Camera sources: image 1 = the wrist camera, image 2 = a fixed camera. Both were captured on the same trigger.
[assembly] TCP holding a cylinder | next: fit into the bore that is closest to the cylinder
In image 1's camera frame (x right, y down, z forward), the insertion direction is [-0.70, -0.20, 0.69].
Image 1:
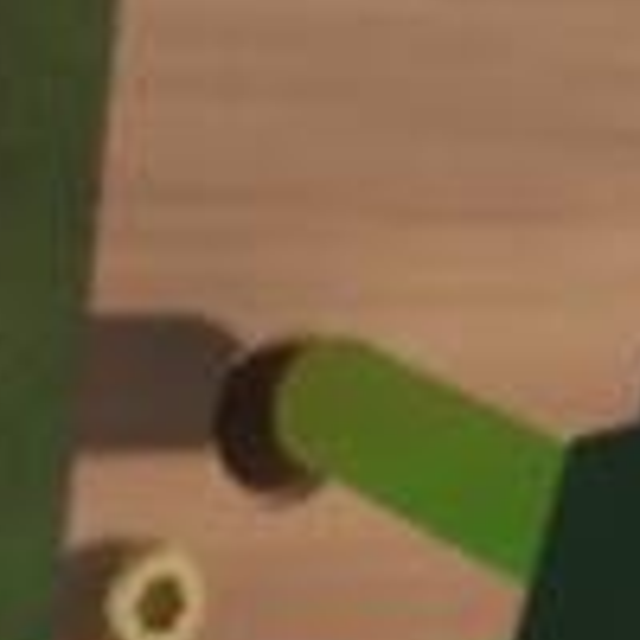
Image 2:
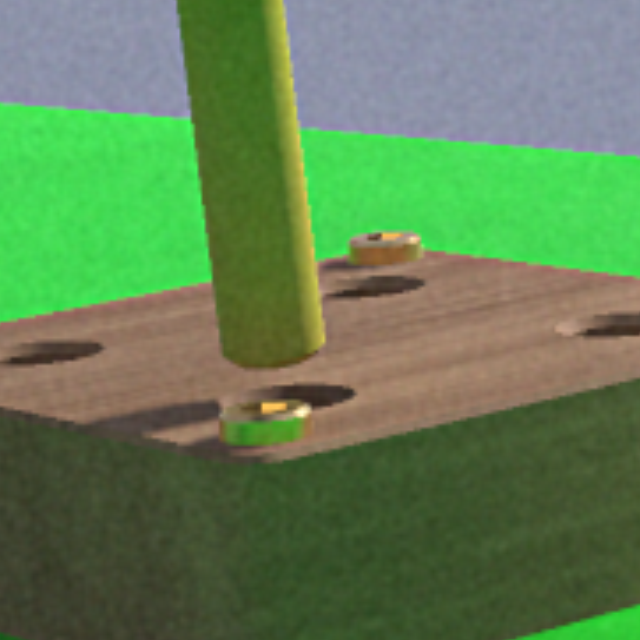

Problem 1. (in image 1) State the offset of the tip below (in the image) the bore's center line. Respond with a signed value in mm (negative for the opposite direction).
-2
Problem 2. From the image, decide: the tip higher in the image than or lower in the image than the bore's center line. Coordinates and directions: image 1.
Higher
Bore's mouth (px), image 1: [283, 420]
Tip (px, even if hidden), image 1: [327, 398]
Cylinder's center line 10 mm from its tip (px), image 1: [427, 451]
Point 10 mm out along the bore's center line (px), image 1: [402, 458]
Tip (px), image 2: [274, 355]
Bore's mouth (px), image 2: [285, 398]
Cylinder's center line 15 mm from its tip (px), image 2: [249, 154]
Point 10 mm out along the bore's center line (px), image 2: [276, 259]
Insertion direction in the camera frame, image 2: [0.07, 1.00, 0.05]
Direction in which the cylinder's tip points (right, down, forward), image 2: [0.11, 0.98, 0.18]
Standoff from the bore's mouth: 3 mm
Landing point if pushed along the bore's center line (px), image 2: [277, 394]
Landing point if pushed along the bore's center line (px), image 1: [294, 388]
